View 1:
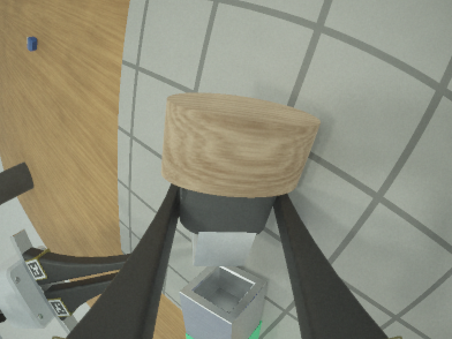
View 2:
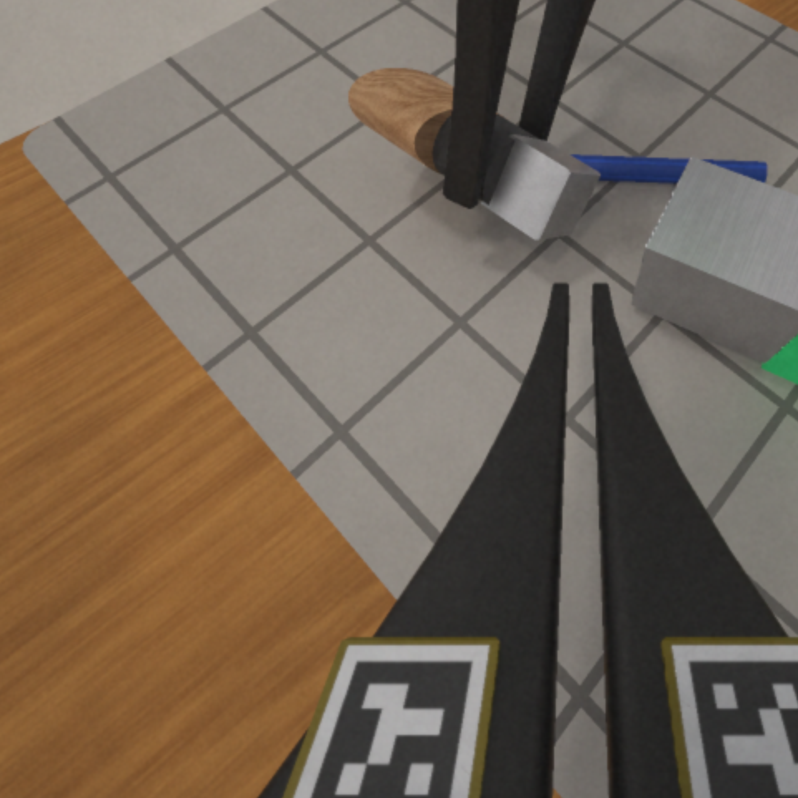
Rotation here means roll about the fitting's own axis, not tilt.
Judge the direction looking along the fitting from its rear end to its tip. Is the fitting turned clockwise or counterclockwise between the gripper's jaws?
Counterclockwise
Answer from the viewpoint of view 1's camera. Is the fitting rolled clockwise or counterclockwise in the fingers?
Counterclockwise
